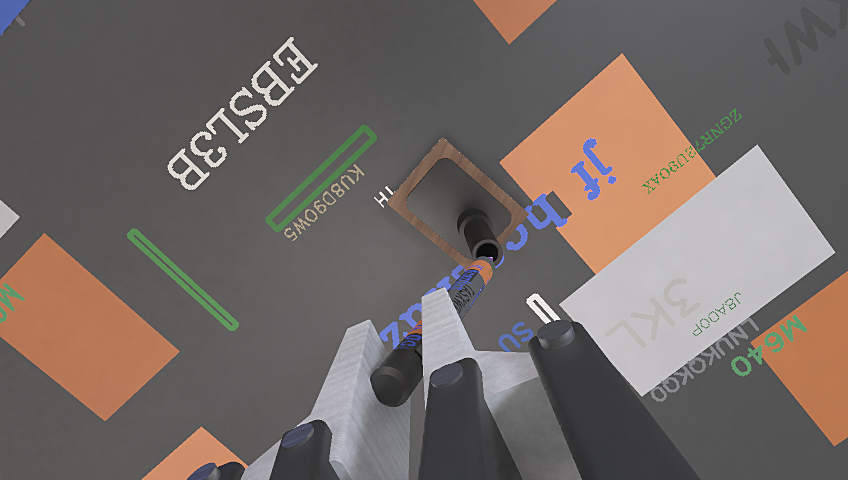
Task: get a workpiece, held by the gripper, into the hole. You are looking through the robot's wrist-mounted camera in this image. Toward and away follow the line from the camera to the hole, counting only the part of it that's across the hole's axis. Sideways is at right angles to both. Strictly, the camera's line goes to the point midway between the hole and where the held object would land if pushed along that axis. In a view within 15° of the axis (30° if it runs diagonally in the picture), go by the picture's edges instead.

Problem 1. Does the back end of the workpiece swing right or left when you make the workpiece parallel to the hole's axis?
right
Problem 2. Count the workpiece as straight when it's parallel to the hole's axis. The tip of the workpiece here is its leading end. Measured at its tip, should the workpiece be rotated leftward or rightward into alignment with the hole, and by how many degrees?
Leftward, 15°
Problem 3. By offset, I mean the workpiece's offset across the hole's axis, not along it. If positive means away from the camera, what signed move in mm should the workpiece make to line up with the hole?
+1 mm
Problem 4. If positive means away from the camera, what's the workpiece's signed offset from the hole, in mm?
-1 mm
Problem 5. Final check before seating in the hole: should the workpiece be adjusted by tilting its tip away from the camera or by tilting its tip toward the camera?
It should be adjusted by tilting its tip 11° toward the camera.
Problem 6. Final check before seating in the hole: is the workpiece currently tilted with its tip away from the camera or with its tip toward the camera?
It is tilted with its tip 11° away from the camera.
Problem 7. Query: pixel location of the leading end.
[491, 257]
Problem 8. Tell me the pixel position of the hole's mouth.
[487, 254]
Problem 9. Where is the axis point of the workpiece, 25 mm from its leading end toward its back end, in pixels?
[477, 276]
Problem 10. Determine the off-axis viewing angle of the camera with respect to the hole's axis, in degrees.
18
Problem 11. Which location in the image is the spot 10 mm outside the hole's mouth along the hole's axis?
[491, 261]
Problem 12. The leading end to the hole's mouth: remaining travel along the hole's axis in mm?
10 mm
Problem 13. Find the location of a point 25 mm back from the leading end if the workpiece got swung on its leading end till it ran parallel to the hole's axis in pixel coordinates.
[502, 280]
